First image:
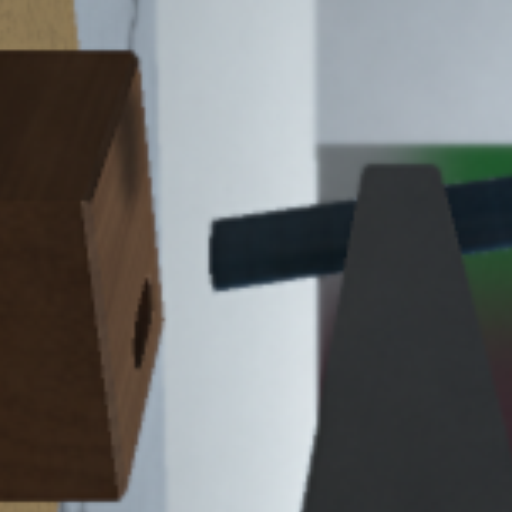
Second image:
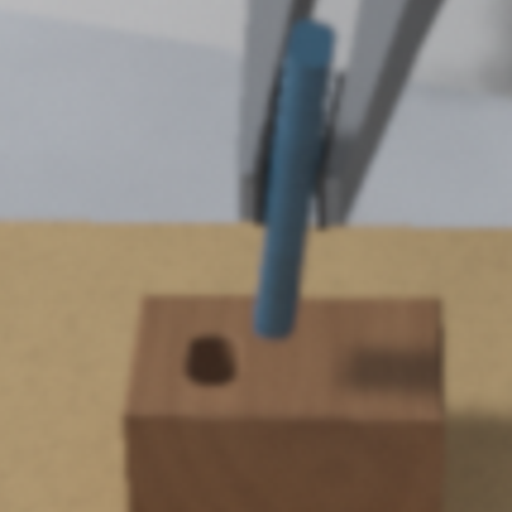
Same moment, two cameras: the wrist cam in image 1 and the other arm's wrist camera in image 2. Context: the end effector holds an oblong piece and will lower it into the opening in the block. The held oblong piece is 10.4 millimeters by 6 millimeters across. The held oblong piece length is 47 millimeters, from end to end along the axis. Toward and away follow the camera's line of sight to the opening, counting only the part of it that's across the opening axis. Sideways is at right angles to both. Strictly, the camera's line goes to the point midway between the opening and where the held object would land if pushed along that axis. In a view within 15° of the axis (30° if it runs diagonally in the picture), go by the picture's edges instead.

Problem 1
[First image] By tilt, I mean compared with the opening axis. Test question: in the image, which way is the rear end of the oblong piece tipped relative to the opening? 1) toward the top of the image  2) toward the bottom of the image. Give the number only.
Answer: 1
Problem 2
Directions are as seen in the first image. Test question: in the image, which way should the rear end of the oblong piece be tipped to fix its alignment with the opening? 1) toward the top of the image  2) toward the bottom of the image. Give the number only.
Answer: 2
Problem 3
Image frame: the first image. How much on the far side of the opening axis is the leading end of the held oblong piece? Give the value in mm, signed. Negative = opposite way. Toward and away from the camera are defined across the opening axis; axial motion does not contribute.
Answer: -5
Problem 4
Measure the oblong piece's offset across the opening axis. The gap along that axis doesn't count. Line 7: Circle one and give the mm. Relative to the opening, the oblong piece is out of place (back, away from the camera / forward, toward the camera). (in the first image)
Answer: Forward, toward the camera, 5 mm
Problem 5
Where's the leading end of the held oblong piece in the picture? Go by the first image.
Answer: (213, 255)
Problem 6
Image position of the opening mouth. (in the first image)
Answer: (143, 320)
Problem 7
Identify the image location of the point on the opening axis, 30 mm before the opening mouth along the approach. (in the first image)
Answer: (379, 320)
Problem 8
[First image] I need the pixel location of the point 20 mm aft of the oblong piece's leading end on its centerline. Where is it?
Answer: (371, 231)
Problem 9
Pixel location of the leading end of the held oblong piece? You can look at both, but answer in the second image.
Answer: (275, 316)
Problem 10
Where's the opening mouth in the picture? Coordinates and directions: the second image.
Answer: (213, 359)
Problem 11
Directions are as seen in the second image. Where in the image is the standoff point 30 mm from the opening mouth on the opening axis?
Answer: (207, 183)
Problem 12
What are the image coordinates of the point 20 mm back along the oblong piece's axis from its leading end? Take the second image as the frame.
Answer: (290, 205)
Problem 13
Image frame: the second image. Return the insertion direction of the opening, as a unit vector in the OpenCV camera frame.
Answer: [-0.01, 0.84, 0.54]
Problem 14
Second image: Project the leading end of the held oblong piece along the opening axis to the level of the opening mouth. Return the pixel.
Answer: (276, 368)
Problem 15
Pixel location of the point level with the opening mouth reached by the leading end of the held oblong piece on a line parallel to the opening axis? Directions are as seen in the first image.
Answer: (140, 255)
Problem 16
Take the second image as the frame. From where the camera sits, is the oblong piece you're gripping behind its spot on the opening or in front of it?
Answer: In front
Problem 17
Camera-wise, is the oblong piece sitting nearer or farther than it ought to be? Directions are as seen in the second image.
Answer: nearer
